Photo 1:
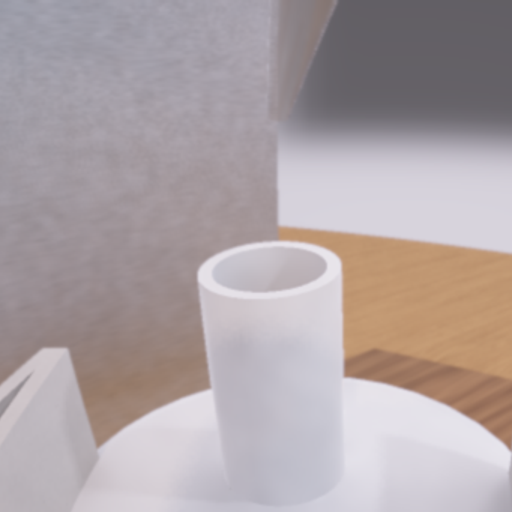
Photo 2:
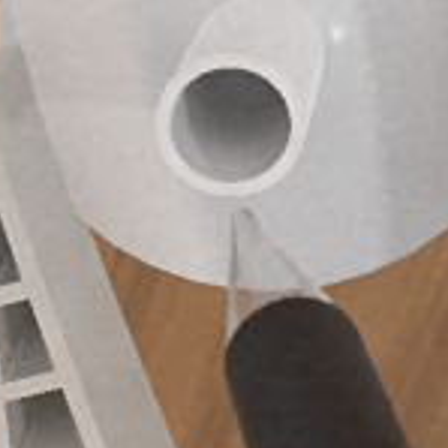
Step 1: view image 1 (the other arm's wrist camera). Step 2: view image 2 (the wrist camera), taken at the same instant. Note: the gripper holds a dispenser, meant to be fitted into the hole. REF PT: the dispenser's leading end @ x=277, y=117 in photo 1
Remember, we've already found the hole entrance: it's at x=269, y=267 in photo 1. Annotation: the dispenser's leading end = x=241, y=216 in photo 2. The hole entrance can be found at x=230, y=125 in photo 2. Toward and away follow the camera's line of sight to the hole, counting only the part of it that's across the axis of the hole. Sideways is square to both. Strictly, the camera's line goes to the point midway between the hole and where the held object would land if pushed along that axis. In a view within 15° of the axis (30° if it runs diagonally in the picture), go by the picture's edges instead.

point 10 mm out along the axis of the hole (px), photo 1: x=263, y=166
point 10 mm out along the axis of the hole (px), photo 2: x=215, y=162
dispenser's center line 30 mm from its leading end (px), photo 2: x=311, y=408
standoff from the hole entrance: 15 mm
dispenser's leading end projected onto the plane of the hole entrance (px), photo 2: x=261, y=155
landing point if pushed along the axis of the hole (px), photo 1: x=284, y=282

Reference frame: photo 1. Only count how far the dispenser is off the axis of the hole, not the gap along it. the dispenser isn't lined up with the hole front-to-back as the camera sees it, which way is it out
forward, toward the camera

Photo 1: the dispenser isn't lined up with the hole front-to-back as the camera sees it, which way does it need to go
back, away from the camera

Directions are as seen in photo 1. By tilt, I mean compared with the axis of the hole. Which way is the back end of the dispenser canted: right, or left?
It's canted right.

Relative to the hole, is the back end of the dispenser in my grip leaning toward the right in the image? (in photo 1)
Yes

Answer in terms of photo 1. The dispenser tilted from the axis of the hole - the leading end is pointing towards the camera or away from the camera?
away

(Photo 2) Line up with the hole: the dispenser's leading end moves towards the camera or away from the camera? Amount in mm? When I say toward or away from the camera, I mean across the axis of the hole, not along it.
towards, 2 mm
